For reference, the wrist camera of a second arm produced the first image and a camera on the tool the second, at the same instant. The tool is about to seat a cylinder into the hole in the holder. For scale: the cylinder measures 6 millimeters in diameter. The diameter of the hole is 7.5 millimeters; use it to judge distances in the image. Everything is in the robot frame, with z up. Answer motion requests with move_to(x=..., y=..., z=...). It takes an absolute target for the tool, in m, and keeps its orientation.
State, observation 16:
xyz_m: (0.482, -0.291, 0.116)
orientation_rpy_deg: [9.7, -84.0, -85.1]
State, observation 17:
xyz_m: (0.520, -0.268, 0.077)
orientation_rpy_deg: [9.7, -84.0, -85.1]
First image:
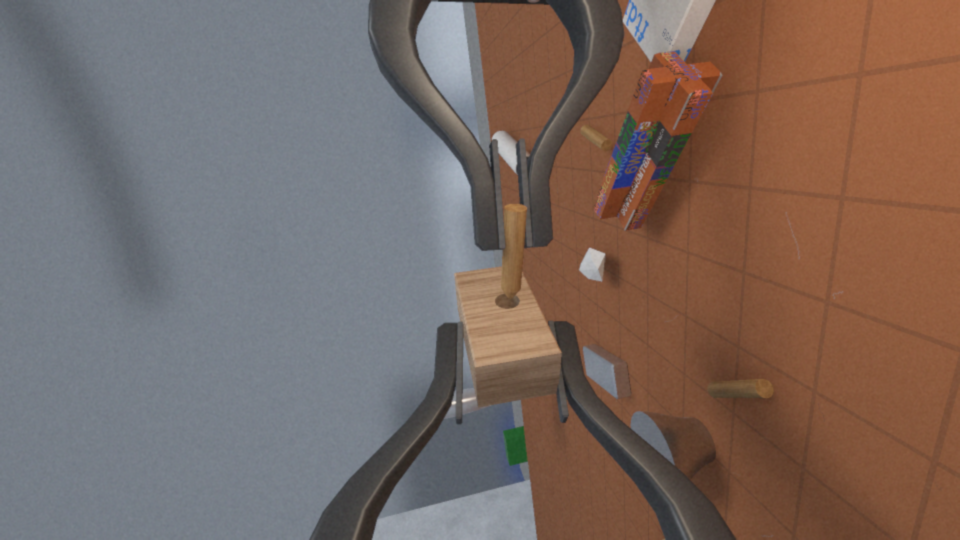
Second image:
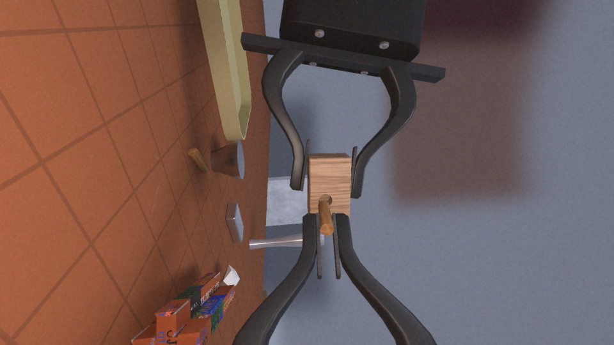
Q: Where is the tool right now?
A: (0.520, -0.268, 0.077)
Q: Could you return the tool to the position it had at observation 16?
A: move_to(x=0.482, y=-0.291, z=0.116)
